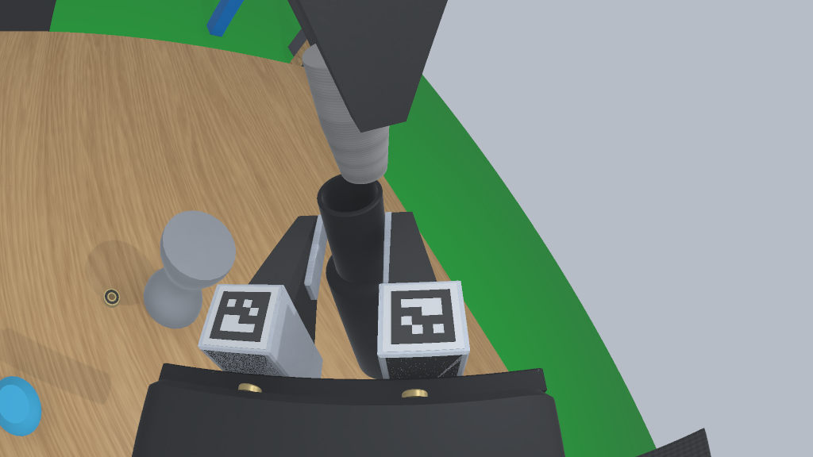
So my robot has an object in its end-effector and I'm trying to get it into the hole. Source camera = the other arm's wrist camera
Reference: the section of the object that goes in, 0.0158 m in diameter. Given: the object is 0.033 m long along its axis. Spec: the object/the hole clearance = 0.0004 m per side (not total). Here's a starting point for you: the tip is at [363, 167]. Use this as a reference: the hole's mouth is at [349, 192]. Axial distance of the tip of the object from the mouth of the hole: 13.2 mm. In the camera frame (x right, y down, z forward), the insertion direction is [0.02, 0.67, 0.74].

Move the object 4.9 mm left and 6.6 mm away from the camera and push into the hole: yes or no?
No. Swing the object's back end 3 deg right and 5 deg away from the camera, pivoting on its tip. Then make that move, and slide it straight in.
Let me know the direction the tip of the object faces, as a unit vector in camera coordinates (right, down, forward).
[0.05, 0.61, 0.79]
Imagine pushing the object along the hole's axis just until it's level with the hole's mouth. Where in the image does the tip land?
[368, 204]
